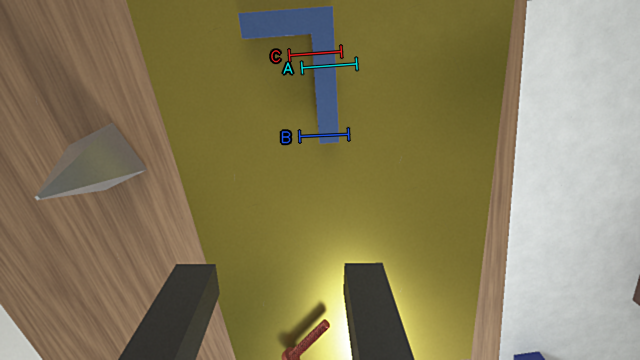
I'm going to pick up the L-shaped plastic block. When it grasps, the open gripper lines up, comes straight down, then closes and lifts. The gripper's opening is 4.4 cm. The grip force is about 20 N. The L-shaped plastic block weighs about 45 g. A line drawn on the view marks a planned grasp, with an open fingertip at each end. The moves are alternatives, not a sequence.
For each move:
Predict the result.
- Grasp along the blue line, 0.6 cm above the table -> It's held firmly, and lifts cleanly.
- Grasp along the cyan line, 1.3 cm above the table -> It's held firmly, and lifts cleanly.
